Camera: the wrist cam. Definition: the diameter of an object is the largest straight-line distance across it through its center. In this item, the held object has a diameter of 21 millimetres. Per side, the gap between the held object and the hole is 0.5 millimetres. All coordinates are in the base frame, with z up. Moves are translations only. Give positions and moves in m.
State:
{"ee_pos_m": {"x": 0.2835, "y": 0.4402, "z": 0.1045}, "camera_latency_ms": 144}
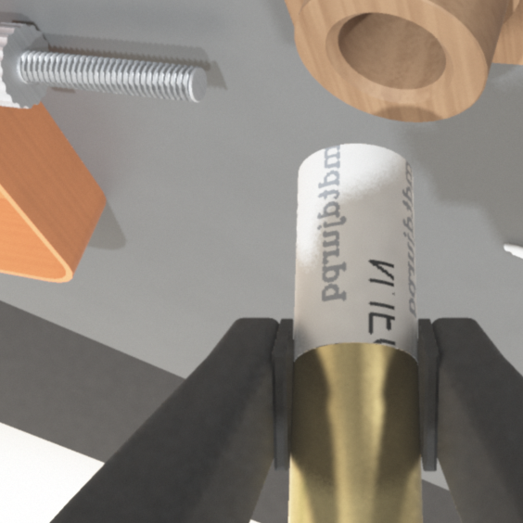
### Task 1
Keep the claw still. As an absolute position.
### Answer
{"x": 0.2835, "y": 0.4402, "z": 0.1045}
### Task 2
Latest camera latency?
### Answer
144 ms
